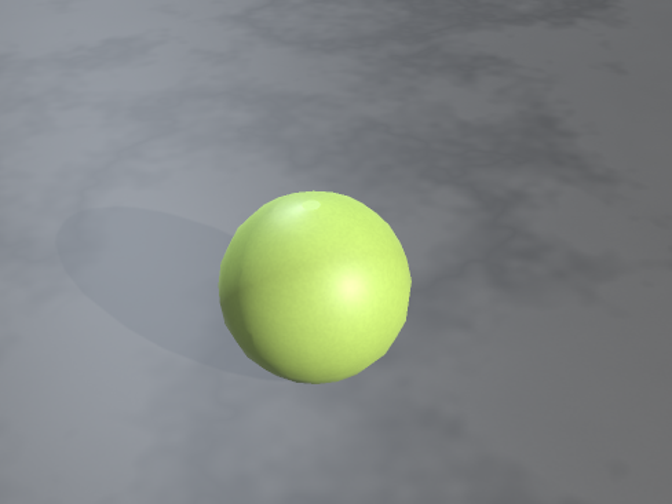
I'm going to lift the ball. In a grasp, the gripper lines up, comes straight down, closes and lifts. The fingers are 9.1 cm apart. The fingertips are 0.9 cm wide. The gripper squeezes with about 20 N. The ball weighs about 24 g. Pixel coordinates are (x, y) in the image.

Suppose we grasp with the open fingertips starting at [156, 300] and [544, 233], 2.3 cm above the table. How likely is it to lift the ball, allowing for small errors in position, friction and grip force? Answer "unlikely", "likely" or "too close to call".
likely
